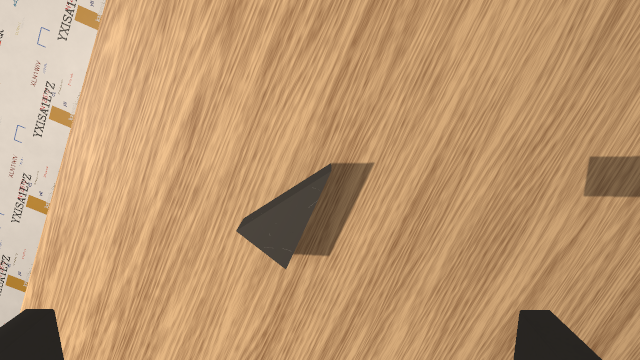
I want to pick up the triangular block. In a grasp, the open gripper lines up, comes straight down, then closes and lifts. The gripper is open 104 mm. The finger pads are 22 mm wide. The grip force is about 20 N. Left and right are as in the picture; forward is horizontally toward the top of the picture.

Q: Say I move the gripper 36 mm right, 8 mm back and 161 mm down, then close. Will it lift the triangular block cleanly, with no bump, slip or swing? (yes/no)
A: no
